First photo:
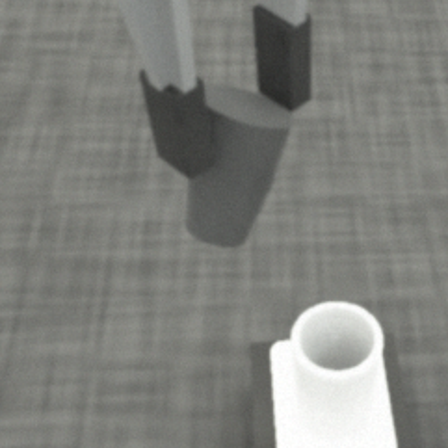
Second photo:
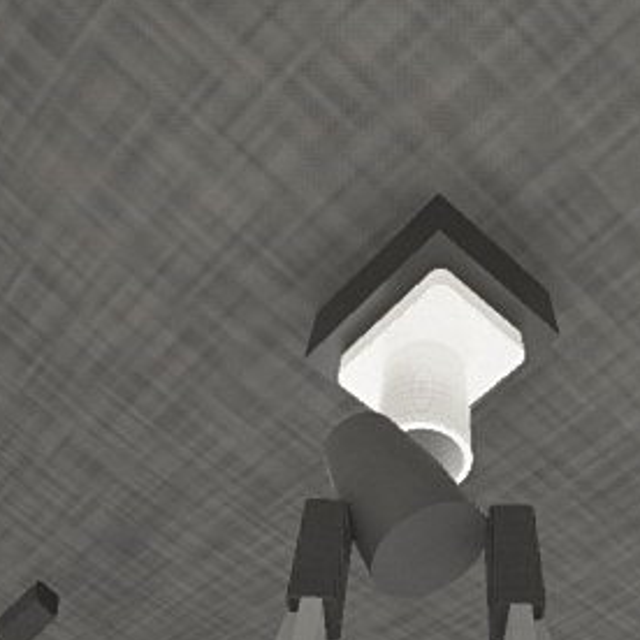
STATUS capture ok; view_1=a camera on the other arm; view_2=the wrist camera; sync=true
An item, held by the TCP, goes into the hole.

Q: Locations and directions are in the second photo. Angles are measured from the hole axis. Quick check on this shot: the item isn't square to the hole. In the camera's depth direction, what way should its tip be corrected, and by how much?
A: Toward the camera, 4°

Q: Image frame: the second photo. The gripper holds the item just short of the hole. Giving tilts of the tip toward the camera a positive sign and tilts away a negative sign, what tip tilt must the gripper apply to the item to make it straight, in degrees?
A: +4°

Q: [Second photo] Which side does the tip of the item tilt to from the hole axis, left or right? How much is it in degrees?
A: Left, 26°

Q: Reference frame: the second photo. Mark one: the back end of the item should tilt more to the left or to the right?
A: left

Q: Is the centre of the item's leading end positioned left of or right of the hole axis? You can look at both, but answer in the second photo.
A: Left

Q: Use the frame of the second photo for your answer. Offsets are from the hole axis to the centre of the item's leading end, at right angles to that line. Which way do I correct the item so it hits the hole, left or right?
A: right

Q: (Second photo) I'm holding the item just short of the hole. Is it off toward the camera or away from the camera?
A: It's off toward the camera.

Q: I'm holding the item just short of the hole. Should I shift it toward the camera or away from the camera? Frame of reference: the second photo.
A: I should shift it away from the camera.

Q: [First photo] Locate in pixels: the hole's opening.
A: (337,338)

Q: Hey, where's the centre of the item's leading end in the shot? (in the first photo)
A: (216,230)

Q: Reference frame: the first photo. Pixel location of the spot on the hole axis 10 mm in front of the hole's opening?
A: (338,318)

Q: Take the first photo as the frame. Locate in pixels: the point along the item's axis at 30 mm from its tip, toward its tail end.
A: (242,123)

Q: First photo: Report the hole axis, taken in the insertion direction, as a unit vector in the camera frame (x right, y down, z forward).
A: [-0.06, 0.54, 0.84]

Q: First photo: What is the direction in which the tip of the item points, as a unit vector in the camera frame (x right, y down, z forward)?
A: [-0.32, 0.78, 0.54]

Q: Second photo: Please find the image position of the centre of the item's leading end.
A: (360,444)

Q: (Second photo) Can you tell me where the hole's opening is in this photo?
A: (422,460)

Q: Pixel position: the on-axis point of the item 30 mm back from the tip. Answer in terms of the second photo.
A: (421,536)

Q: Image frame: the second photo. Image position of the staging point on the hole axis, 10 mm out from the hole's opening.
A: (421,485)

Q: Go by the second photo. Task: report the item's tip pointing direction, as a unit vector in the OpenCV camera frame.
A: [-0.42, -0.38, 0.83]

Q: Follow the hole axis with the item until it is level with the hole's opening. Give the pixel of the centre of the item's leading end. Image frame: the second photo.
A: (372,360)

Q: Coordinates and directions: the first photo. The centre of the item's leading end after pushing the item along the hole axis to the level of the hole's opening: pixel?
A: (228,303)

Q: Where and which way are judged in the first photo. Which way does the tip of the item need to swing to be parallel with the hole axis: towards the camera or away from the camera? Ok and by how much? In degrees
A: Away, 20°
